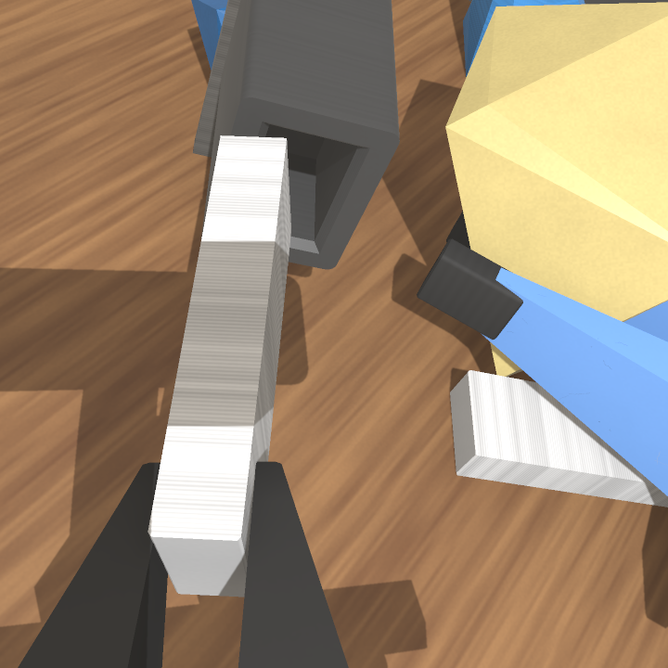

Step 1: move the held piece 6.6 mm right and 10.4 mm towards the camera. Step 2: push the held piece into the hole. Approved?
No. That move goes the wrong way. Tilt the held piece's back end 2.4 degrees right, pivoting on its tip. Roll it 17.4 degrees clockwise, as seen from its back end. Move the held piece 6.6 mm right and 10.4 mm away from the camera. Then slide it straight in.
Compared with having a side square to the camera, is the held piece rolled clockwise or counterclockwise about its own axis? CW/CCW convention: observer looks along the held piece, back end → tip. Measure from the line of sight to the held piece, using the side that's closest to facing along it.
counterclockwise
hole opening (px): (293,193)
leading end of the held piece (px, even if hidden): (258,183)
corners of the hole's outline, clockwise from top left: (269,130), (358,152), (314,247), (235,230)
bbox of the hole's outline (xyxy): [235, 130, 358, 247]
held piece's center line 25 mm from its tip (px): (243,294)
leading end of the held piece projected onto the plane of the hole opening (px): (260,151)
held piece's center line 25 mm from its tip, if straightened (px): (249,296)
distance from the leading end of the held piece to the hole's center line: 12.3 mm
